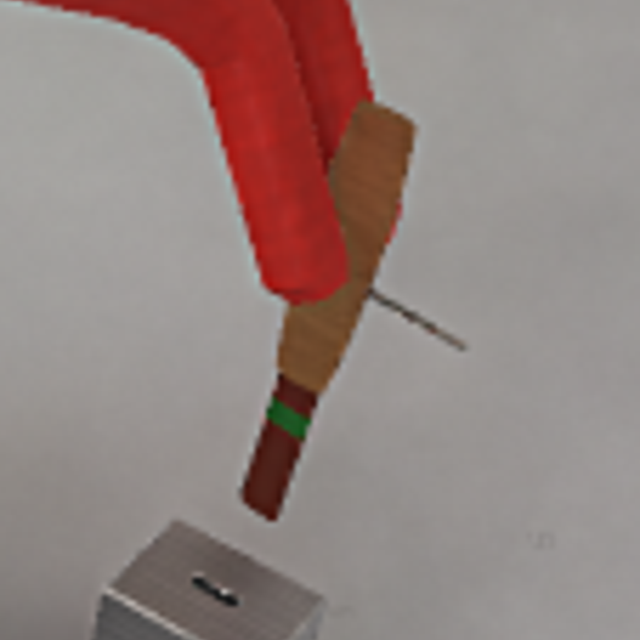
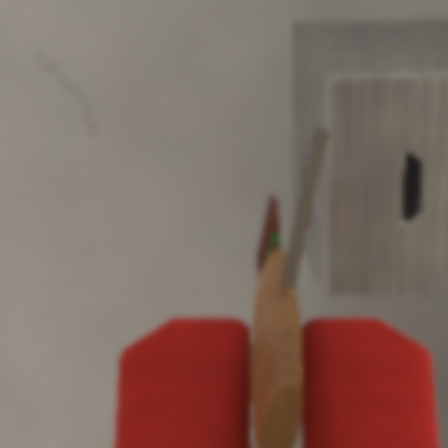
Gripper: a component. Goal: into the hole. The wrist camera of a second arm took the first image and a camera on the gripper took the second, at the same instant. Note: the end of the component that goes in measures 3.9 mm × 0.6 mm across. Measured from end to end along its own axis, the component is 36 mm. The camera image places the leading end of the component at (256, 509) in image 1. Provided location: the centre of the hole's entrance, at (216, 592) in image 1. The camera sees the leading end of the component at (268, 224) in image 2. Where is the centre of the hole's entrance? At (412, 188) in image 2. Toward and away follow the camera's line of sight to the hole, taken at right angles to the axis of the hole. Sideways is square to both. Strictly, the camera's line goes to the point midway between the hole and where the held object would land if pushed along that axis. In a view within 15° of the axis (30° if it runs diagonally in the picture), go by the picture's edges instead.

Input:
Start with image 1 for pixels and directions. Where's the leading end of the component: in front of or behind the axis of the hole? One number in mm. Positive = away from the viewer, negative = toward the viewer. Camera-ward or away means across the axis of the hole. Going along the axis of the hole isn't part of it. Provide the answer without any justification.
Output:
9.1

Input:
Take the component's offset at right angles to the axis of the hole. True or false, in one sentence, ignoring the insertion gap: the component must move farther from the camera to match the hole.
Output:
False, it must not move farther from the camera.

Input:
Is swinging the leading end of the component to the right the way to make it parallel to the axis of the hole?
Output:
yes

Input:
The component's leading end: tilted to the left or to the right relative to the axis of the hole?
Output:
left

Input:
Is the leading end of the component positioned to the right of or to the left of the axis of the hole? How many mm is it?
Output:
1.3 mm right

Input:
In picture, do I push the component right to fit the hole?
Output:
No

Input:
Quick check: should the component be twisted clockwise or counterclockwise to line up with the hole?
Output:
counterclockwise

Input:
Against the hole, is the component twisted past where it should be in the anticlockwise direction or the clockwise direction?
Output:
clockwise

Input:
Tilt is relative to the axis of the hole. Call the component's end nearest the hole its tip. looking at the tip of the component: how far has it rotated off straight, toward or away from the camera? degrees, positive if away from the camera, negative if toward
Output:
-4°

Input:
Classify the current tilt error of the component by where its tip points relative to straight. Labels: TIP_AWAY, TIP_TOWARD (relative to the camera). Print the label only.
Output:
TIP_TOWARD

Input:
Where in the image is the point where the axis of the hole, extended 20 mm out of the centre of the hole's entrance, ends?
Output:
(267, 405)

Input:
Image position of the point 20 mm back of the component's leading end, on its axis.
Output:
(321, 311)

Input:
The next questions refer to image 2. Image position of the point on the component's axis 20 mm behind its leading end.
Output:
(273, 323)

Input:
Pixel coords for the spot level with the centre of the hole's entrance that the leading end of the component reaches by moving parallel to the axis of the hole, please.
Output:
(266, 219)

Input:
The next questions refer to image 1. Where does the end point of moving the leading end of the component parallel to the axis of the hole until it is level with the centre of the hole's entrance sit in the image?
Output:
(252, 520)

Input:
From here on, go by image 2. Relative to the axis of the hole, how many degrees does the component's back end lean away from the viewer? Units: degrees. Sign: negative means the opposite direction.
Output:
-2

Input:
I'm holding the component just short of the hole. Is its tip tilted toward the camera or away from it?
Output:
Away from the camera.
